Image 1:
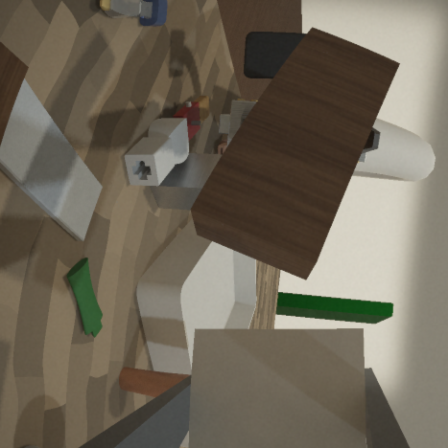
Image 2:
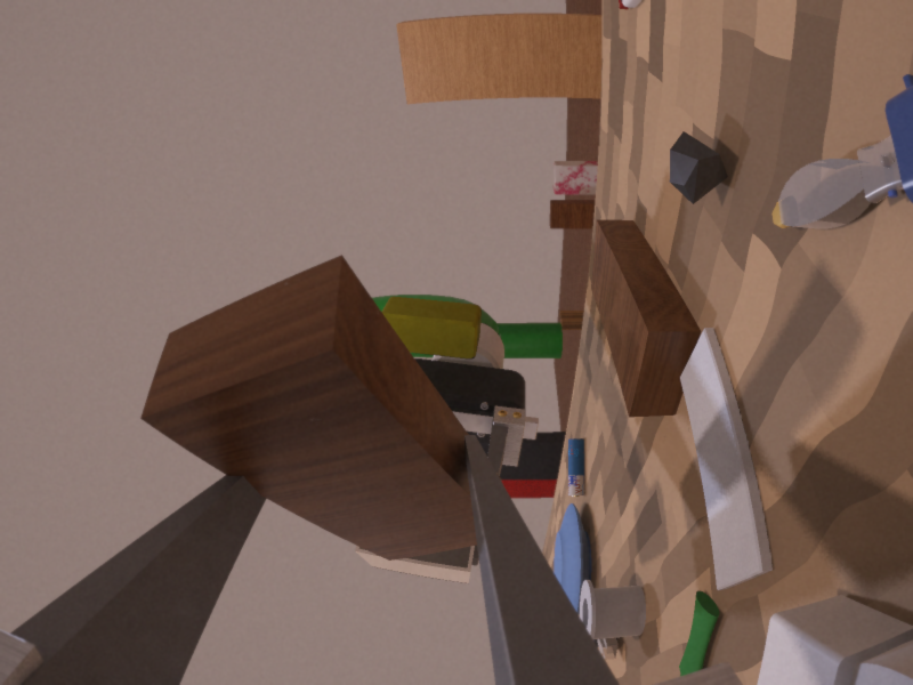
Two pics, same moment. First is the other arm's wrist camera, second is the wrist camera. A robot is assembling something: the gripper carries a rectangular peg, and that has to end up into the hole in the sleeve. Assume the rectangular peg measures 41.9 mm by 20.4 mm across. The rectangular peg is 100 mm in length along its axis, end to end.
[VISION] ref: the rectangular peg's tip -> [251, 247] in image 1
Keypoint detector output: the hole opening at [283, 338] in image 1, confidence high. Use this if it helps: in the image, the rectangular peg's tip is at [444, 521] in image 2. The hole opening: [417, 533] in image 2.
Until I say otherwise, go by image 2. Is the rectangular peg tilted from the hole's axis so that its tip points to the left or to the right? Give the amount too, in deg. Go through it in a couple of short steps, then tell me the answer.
Tip at [444, 521]
50 mm back along its center line: [371, 464]
If it were straight, that would be at [438, 469]
The difference has a component of 68.8 px to the left
At about 4.22 px/mm, that's 68.8 / 4.22 = 16.3 mm
Its back end leans asin(16.3 / 50) = 19° that way, so its tip points to the right
Answer: 19° right

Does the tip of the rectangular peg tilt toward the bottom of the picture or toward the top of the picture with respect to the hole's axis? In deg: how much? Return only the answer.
3° down

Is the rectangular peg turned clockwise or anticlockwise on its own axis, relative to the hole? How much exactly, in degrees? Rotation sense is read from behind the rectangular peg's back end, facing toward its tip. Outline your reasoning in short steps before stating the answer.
Across its tip, its midline runs from [388, 532] to [506, 507]
Matched to the hole, that would run from [389, 516] to [506, 524]
So it's rolled about 16° anticlockwise
Answer: 16° anticlockwise

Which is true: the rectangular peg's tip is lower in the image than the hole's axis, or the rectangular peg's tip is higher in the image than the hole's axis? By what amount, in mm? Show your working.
Tip at [444, 521], hole at [417, 533]
Gap along the axis ≈ 30.0 mm
Pushed straight in, it lands at [447, 539]
Its miss has a component of 6.1 px toward the bottom of the picture
Scale that way ≈ 2.44 px/mm
Offset = 6.1 / 2.44 = 2.5 mm
Answer: 2.5 mm lower

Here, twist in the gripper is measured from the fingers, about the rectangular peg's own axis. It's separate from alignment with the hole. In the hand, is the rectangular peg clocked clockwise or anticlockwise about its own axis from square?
Anticlockwise
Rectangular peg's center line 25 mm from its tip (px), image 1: [281, 185]
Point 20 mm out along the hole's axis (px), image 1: [285, 274]
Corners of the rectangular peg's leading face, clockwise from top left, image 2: [386, 505], [501, 479], [511, 537], [389, 560]
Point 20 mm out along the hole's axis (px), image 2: [412, 521]
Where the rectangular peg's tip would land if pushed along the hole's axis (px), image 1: [244, 339]
